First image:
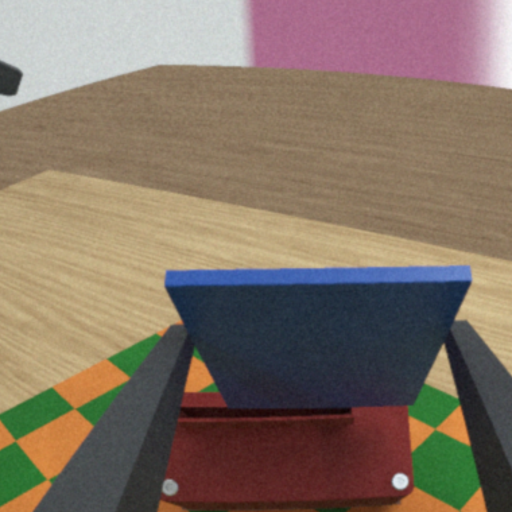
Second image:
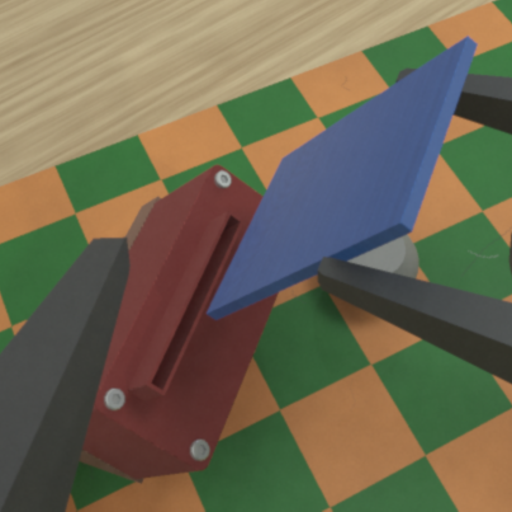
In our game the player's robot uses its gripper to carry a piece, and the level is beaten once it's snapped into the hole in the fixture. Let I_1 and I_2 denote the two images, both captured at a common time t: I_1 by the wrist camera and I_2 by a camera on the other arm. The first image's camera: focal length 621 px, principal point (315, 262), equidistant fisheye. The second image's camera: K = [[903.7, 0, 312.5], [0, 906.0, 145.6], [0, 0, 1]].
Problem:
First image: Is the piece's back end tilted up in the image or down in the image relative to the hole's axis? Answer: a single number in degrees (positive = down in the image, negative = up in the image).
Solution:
-2

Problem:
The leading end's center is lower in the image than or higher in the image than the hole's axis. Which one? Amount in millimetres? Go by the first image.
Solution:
0.4 mm lower

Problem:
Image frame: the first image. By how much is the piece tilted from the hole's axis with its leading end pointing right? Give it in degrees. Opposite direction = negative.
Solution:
0

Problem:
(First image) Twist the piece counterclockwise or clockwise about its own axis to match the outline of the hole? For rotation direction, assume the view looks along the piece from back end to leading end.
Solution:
counterclockwise

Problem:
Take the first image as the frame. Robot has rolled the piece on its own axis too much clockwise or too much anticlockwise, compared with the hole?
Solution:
clockwise
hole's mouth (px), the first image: (264, 411)
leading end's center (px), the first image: (320, 402)
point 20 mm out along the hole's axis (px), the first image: (258, 399)
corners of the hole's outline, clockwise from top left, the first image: (178, 407), (351, 402), (351, 414), (178, 418)
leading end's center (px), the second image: (250, 234)
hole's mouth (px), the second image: (198, 297)
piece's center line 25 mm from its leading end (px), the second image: (291, 211)
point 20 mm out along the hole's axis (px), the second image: (230, 283)
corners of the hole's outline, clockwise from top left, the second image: (230, 214), (240, 221), (162, 390), (150, 383)
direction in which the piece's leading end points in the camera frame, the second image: [-0.55, 0.36, 0.76]
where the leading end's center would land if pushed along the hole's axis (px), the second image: (225, 246)
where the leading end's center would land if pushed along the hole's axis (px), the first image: (320, 412)

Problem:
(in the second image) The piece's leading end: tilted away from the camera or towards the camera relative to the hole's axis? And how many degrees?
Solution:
1° away
